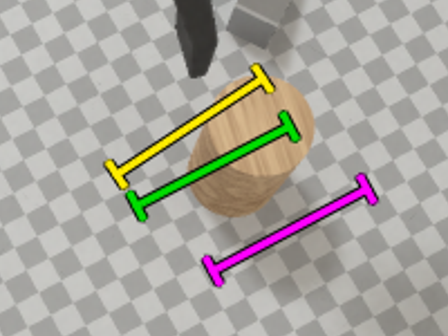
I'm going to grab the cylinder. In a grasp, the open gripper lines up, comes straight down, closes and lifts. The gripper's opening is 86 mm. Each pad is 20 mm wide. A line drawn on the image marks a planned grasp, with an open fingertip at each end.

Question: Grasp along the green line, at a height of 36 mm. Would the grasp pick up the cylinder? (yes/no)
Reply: yes
